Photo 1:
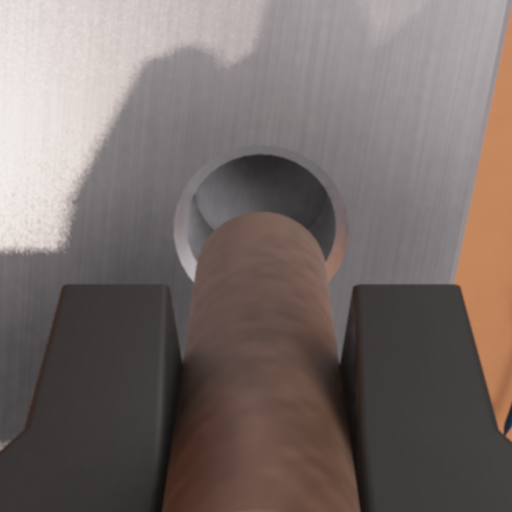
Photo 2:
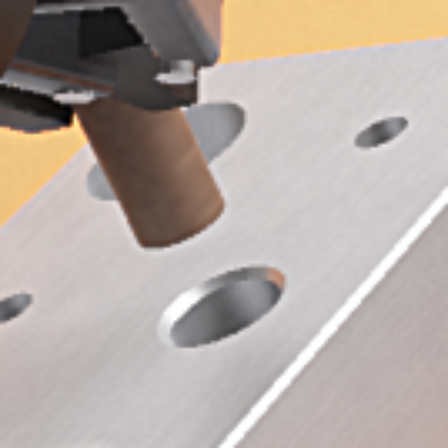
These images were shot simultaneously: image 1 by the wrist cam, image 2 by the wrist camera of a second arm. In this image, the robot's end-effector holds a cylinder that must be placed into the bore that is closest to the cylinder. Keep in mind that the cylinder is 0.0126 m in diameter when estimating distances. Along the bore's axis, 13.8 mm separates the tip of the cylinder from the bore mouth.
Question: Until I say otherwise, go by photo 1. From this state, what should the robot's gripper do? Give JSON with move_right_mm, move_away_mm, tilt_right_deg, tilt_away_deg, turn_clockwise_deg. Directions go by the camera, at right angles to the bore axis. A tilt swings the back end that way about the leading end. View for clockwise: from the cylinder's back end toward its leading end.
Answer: {"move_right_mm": 0.0, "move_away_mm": 0.1, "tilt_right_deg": 0, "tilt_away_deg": 0, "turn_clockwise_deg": 0}
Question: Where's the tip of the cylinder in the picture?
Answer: [261, 274]
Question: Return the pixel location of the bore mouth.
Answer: [261, 231]
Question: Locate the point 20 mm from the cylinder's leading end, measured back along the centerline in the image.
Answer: [261, 358]
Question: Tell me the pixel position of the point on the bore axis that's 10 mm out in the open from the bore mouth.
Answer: [261, 262]
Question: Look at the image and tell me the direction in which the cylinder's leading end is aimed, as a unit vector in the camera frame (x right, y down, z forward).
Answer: [0.00, -0.42, 0.91]
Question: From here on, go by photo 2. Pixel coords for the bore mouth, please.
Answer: [221, 306]
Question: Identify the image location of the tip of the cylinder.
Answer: [181, 221]
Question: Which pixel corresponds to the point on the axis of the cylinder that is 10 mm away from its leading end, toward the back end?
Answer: [150, 158]
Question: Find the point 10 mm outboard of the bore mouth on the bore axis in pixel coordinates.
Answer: [191, 245]
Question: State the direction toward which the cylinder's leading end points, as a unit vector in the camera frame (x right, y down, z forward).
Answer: [0.46, 0.76, 0.46]
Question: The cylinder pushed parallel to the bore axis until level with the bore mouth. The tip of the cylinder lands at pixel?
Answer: [221, 305]
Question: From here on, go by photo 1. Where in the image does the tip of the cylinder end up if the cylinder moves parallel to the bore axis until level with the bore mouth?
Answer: [261, 230]
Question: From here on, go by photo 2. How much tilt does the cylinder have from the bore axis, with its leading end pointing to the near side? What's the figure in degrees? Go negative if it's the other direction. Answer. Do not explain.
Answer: 0
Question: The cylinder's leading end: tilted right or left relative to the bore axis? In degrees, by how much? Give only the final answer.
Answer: 0°
